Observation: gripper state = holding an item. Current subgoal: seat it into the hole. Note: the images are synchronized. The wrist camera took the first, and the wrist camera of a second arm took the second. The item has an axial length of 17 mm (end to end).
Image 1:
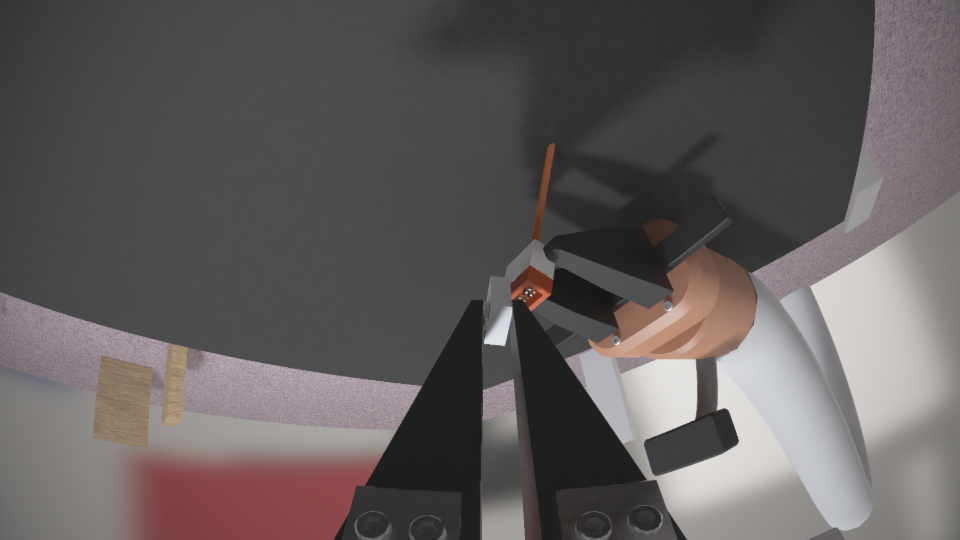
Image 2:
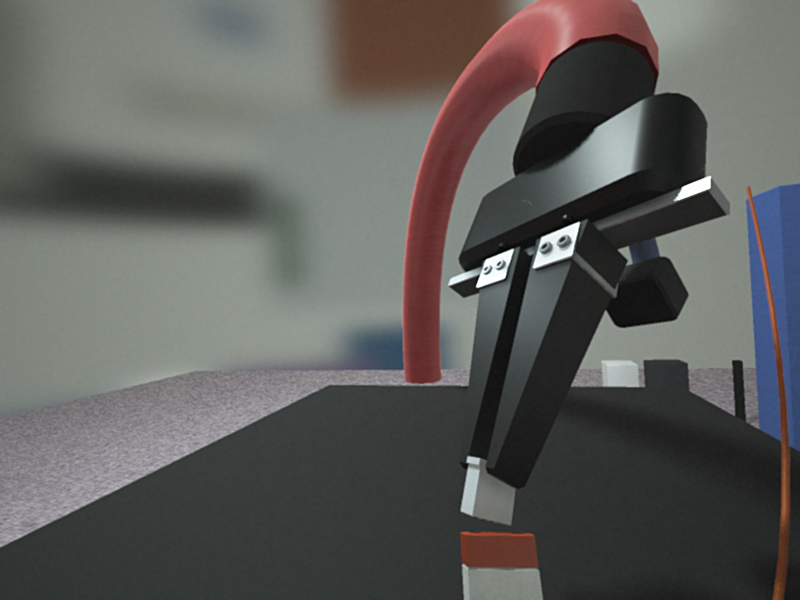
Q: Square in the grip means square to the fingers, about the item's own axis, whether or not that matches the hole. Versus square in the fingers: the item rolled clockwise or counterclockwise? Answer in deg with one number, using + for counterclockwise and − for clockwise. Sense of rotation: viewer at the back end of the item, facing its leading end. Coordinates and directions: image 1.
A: -8

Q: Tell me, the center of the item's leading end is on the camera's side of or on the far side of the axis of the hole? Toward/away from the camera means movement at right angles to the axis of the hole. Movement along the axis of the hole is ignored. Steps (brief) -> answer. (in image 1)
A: Image 1: leading end at x=496, y=294, hole at x=523, y=301
Image 2: leading end at x=485, y=519, hole at x=495, y=532
Let g be the gap along the axis, d the offset away from image 1's camera, and s the offset to the right in image 1
s ≈ -9.8 mm
In image 1 it looks -0.7 mm out along the axis: 0.73 g + 0.69 d + 0.03 s = -0.7
In image 2 it looks 3.7 mm out along the axis: 1.0 g - 0.02 d - 0.03 s = 3.7
Solving: g = 3.3 mm, d = -4.1 mm
Answer: Camera's side

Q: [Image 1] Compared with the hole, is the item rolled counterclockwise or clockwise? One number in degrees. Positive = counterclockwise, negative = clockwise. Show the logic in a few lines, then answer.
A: Across its leading end, its midline runs from x=487, y=293 to x=506, y=294
Matched to the hole, that would run from x=489, y=289 to x=504, y=298
So it's rolled about 26° counterclockwise
Answer: 26

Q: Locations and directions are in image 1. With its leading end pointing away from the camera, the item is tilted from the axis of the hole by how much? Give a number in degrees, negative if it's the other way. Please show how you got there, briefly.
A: If it were straight, the item would be seen about 46° from end-on
It's seen about 37° from end-on
Its back end leans 46 - 37 = 9° towards the camera, so its leading end points away from the camera
Answer: 9

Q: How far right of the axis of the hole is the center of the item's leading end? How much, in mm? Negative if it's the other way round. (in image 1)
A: -9.8

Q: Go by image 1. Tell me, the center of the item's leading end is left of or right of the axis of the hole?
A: Left

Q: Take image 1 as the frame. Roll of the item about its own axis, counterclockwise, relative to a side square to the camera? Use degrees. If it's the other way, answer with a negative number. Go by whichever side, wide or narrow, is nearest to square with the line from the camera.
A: -11
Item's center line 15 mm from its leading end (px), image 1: x=498, y=322
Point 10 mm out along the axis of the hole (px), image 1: x=519, y=321
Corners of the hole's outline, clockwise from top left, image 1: x=504, y=307, x=528, y=285, x=543, y=295, x=518, y=315
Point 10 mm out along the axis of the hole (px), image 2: x=492, y=494
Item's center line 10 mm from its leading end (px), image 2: x=490, y=485
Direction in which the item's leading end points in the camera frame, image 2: [-0.25, 0.89, -0.38]
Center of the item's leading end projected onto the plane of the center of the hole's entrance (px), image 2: x=486, y=531
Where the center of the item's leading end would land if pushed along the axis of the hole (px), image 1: x=498, y=287

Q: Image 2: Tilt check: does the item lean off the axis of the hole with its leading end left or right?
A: Left

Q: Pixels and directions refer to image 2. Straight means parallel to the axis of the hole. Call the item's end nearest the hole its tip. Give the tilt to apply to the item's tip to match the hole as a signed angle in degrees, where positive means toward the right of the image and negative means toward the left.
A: +14°
